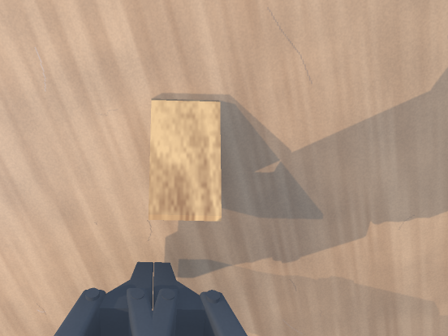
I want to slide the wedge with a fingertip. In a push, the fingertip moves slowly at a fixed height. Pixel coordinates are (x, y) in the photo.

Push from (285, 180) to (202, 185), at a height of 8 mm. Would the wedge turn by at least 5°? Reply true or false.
true
